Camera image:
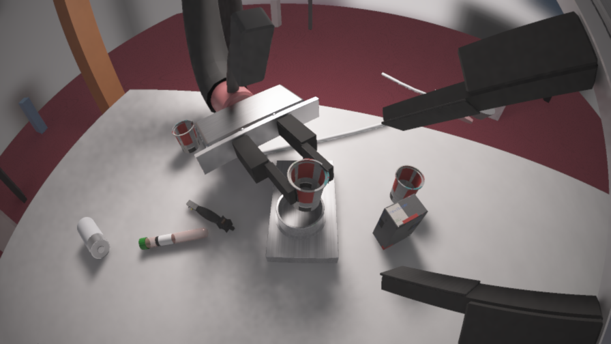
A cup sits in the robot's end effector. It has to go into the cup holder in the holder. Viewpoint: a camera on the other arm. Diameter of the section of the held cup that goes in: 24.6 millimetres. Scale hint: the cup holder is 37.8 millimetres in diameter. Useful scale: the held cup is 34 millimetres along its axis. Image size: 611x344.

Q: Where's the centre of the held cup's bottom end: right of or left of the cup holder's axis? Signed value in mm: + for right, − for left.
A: +4.6
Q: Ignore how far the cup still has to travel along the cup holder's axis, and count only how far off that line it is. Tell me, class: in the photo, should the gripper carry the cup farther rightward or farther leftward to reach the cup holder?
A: It should carry it farther leftward.
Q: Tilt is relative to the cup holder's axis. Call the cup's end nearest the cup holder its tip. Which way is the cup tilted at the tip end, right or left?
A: Left
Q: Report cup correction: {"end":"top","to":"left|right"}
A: {"end":"top","to":"left"}
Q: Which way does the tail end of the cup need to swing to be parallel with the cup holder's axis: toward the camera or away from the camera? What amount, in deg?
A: 2° away
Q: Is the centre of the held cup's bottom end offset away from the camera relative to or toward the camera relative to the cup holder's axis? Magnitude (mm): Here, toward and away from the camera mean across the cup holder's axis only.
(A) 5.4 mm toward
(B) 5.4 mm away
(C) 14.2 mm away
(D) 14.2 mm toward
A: B
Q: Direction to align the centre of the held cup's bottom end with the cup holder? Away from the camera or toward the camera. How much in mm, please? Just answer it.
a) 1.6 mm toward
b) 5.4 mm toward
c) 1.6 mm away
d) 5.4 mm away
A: b
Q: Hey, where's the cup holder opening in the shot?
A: (300, 207)
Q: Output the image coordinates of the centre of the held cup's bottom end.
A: (305, 199)
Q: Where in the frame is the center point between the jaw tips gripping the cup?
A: (313, 186)
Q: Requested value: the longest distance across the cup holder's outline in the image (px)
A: 45
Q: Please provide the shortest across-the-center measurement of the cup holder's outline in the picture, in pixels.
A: 38
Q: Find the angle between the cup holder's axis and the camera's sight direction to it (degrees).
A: 32
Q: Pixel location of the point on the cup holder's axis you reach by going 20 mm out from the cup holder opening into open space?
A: (299, 193)
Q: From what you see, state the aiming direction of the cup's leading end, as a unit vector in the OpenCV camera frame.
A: [-0.06, 0.60, 0.80]
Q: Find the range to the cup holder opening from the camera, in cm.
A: 20.7 cm
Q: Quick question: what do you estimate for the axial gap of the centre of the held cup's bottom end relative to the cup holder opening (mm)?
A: 3.6
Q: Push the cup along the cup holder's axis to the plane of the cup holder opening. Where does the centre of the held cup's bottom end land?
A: (305, 201)
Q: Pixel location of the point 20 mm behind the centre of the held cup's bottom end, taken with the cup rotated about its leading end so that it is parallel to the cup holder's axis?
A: (304, 184)
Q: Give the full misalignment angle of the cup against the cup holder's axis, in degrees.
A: 5
